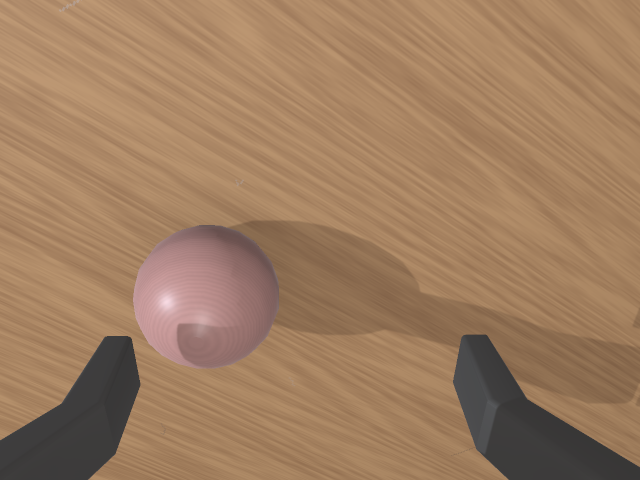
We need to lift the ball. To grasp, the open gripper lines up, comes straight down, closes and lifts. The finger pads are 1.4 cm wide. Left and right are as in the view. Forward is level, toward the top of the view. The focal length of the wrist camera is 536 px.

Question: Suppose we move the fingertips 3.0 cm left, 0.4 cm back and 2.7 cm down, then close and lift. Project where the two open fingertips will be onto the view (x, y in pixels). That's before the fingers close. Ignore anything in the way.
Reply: [48, 303] and [315, 303]

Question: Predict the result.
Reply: It's held firmly, and lifts cleanly.
